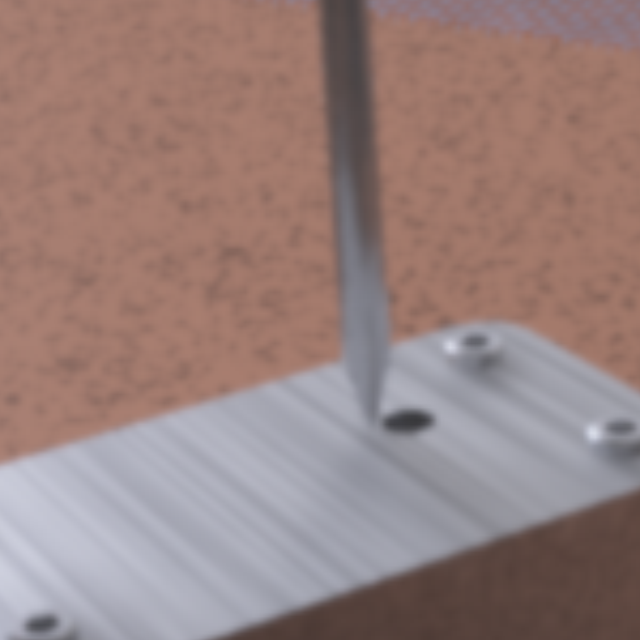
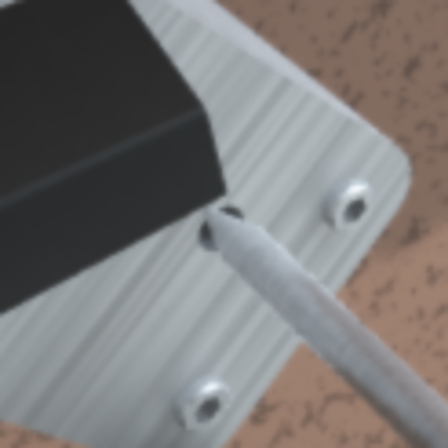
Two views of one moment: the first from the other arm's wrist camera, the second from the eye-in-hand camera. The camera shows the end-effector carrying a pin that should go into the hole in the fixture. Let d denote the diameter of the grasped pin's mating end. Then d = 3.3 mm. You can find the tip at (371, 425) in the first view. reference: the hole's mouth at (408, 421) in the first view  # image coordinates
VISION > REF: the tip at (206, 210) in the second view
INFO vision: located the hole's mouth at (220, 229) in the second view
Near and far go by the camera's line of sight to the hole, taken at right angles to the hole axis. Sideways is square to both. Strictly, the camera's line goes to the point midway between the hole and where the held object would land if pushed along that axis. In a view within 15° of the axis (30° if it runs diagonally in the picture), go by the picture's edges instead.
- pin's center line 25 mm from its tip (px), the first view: (347, 62)
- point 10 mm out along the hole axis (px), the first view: (399, 282)
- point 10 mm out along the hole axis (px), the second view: (300, 303)
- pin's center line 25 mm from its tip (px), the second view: (421, 418)
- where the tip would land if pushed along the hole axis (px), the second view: (205, 209)
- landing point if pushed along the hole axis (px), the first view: (371, 427)
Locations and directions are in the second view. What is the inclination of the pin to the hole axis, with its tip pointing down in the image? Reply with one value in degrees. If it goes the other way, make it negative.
0
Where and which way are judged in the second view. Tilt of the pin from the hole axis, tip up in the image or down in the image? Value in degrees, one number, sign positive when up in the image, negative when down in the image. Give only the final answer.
0
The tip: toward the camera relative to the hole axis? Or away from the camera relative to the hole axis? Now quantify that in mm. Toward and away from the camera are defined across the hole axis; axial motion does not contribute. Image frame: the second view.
toward, 2.5 mm
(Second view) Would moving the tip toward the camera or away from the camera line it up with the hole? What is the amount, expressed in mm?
away, 2.5 mm
